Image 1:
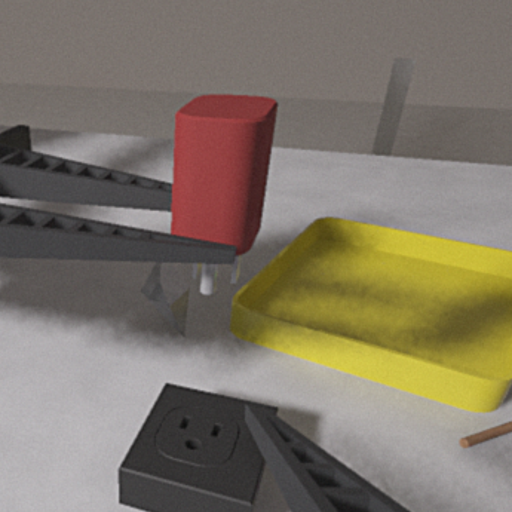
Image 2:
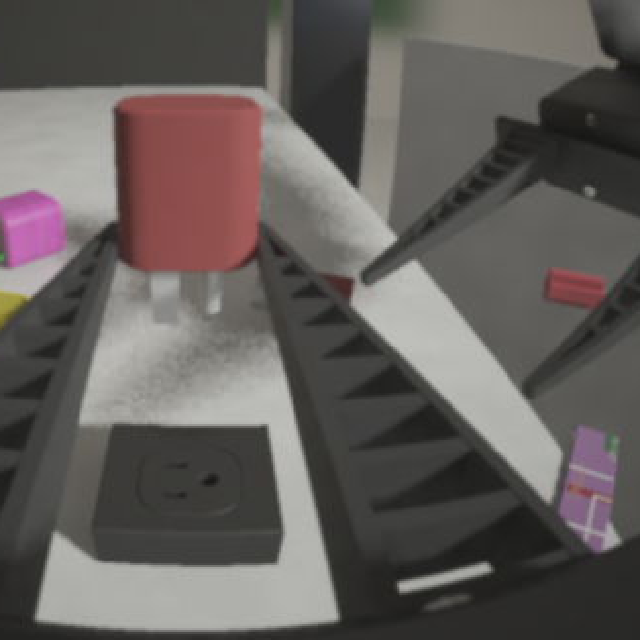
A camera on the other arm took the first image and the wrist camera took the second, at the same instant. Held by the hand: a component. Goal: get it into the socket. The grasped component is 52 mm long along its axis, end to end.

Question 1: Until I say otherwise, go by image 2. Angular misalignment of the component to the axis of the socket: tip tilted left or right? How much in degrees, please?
0 degrees
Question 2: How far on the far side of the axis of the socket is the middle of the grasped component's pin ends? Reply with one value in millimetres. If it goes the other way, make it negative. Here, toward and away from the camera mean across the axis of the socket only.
0.2
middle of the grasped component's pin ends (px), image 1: (212, 284)
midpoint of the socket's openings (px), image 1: (197, 434)
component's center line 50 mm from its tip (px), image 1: (227, 114)
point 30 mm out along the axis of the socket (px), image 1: (202, 371)
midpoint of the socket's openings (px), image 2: (190, 478)
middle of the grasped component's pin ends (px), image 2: (187, 310)
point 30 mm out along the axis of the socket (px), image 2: (190, 411)
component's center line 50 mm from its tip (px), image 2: (187, 111)
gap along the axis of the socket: 64.2 mm
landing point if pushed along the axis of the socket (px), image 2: (187, 478)
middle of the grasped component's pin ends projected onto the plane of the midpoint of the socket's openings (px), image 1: (198, 432)
